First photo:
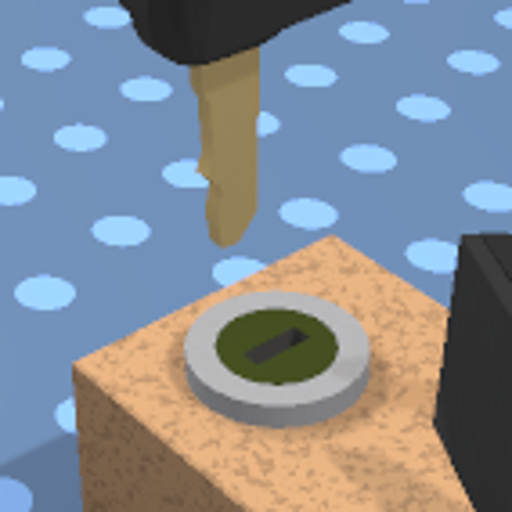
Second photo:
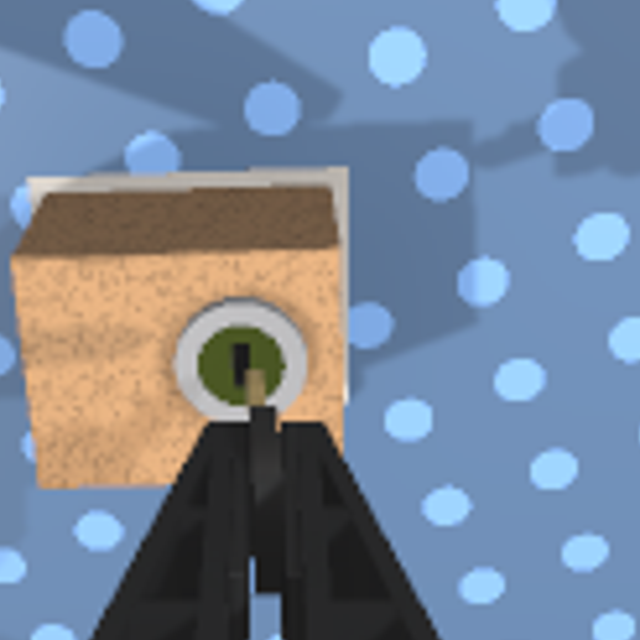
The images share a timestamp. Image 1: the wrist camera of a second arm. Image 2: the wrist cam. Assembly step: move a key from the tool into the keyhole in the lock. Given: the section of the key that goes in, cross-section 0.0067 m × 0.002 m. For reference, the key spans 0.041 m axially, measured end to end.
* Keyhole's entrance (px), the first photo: (276, 346)
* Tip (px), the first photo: (224, 241)
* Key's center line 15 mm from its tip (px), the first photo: (224, 110)
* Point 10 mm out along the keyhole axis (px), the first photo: (276, 270)
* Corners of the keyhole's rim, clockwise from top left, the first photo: (242, 353), (294, 327), (310, 338), (257, 365)
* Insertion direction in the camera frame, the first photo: [0.12, 0.81, 0.57]
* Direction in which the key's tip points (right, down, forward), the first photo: [0.10, 0.85, 0.52]
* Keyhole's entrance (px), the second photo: (241, 365)
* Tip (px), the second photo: (254, 375)
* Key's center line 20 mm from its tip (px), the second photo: (260, 450)
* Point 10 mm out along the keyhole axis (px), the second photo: (239, 394)
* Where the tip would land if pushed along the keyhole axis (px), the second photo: (255, 334)
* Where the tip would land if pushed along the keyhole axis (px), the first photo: (226, 353)

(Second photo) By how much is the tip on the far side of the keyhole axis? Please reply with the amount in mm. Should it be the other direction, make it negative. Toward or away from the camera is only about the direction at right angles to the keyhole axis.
-5

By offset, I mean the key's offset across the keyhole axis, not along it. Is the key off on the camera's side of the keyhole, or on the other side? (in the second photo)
the camera's side

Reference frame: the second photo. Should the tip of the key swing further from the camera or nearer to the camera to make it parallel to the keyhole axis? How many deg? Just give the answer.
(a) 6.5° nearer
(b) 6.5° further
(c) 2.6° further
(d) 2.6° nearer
c

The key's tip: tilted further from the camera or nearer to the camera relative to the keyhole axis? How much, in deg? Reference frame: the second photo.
2.6° nearer

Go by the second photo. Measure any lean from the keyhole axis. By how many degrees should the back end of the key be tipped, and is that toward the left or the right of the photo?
2.5°, toward the left.

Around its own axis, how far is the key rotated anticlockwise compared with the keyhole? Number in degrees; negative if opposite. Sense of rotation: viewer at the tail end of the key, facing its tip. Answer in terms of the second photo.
-1.9

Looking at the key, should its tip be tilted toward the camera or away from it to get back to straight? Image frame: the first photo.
away

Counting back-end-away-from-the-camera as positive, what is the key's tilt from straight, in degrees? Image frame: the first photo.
3.6 degrees

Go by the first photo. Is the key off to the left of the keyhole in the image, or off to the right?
It's off to the left.

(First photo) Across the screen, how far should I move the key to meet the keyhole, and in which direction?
5 mm to the right
